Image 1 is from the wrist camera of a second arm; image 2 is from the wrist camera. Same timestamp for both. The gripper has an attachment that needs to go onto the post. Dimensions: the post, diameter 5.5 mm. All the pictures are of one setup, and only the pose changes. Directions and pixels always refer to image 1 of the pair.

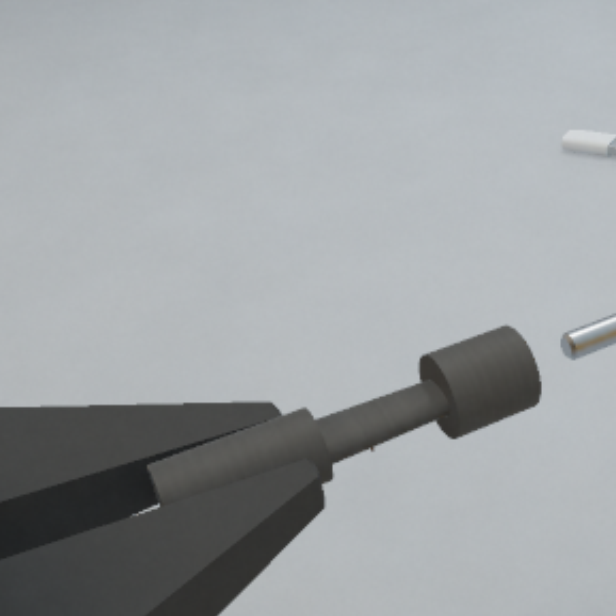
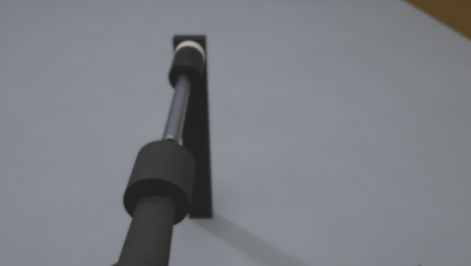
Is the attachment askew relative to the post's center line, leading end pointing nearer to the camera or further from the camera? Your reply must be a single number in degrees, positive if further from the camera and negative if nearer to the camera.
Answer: 0
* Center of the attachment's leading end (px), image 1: (519, 365)
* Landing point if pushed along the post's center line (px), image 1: (565, 347)

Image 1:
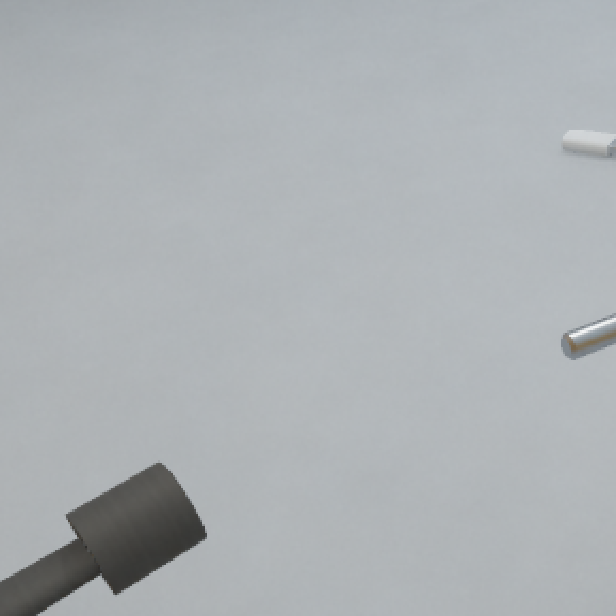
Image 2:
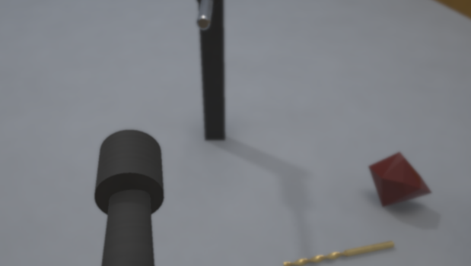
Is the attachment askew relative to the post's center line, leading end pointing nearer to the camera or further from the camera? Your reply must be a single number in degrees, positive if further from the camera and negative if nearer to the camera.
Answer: +4
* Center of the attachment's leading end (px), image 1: (183, 499)
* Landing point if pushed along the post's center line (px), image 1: (526, 366)

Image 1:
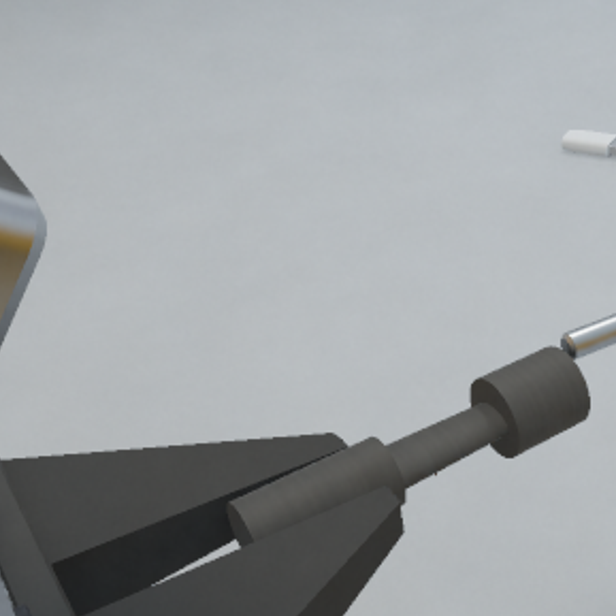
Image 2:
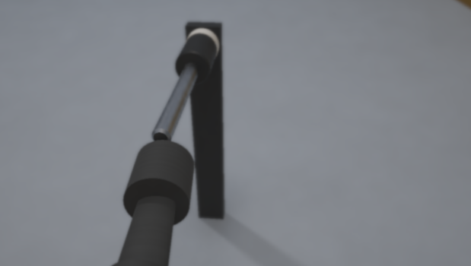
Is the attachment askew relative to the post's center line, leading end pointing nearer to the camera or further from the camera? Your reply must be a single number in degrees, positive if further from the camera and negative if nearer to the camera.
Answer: +5
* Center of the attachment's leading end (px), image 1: (565, 383)
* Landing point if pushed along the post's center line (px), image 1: (569, 382)

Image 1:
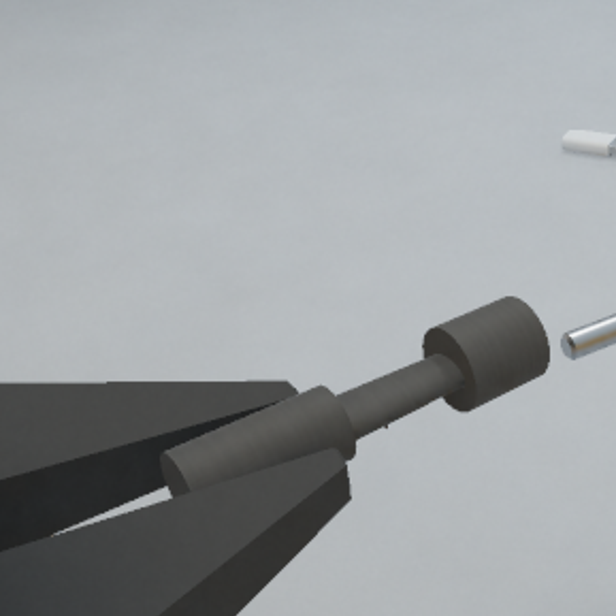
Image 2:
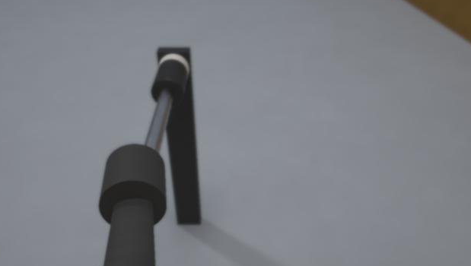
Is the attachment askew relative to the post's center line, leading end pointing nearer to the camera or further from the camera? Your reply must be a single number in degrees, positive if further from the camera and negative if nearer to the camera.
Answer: +9
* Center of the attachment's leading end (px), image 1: (523, 336)
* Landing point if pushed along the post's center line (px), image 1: (561, 321)
